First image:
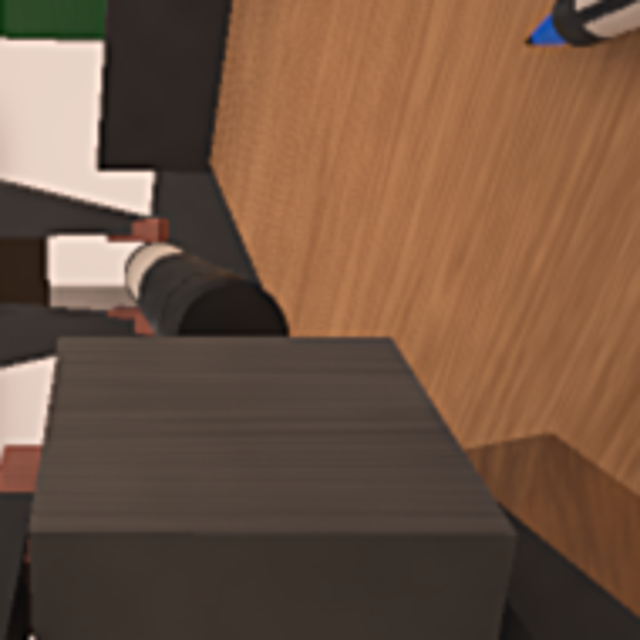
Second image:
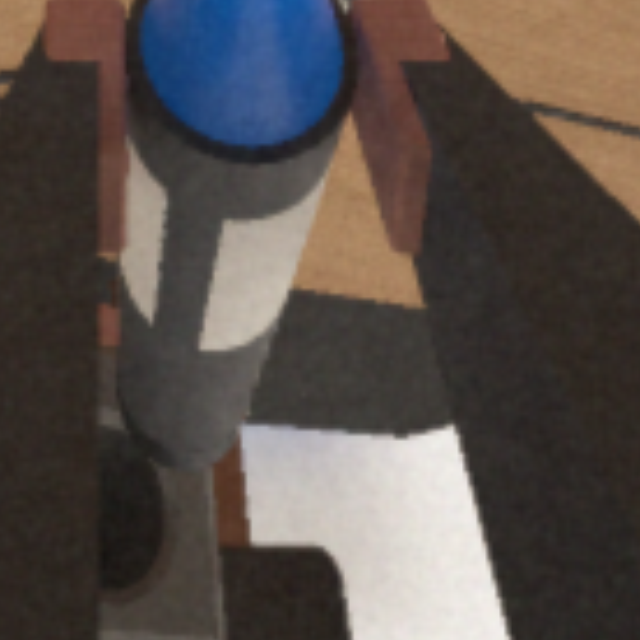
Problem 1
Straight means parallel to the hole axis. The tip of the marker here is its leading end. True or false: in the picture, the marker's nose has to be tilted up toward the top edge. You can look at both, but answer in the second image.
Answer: False
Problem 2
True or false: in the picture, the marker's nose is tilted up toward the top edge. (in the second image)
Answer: True
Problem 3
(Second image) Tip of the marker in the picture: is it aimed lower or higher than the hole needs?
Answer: higher
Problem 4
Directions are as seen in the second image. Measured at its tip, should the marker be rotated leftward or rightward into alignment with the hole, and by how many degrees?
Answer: Leftward, 21°
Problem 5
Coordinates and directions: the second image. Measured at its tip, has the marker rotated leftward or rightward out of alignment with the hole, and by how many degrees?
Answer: Rightward, 21°
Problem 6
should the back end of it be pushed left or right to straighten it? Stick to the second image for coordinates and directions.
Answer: right
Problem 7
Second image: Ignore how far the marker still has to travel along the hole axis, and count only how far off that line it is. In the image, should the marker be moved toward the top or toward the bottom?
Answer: Bottom
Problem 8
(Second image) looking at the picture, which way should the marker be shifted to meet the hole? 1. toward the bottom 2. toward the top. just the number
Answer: 1
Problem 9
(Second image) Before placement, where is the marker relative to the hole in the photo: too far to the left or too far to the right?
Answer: It's too far to the right.
